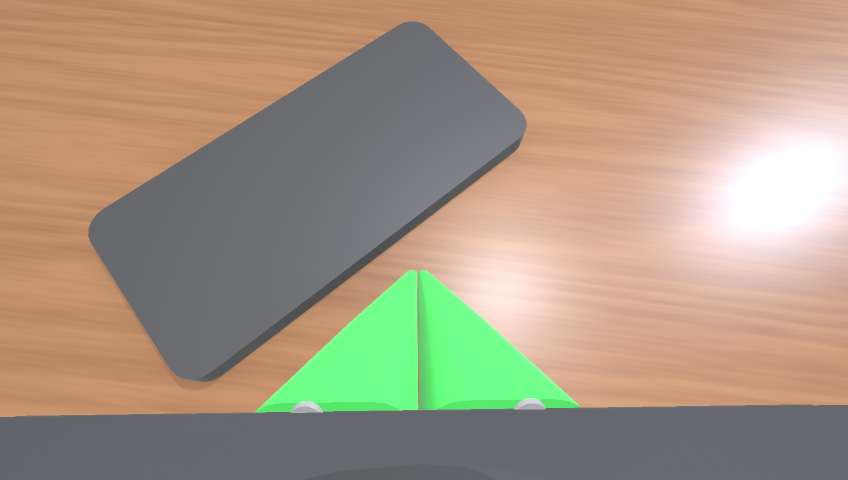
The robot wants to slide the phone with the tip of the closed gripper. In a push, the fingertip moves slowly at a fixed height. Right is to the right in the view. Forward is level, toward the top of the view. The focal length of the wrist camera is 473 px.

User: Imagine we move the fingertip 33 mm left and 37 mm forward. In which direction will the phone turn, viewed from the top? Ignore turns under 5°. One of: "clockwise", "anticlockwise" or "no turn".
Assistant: no turn
